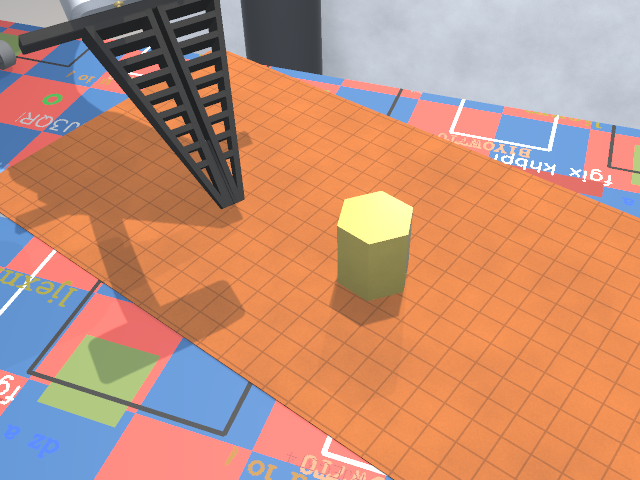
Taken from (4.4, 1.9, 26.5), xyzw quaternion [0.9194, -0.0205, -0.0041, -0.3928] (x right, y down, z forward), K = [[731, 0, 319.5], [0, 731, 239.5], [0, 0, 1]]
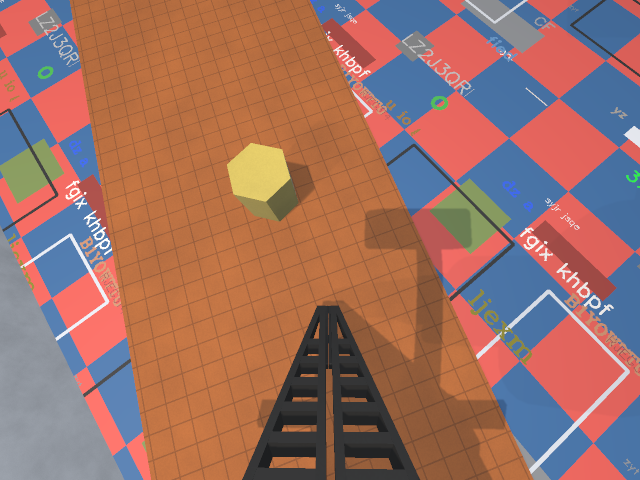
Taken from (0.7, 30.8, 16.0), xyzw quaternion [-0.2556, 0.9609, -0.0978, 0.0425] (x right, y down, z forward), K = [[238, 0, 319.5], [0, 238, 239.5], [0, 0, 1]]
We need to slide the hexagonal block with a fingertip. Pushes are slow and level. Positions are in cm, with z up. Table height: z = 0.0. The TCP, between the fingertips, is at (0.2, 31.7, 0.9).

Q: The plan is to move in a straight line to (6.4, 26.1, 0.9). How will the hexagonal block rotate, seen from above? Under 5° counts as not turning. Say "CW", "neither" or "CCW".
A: CCW

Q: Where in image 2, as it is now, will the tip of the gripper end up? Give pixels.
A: (289, 188)

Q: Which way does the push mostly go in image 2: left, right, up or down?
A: up

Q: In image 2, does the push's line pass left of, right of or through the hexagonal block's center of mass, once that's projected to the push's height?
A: Right of it

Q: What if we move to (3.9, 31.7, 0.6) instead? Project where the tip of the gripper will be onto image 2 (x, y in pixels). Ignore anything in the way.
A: (277, 277)

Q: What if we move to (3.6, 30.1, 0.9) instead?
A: (294, 259)
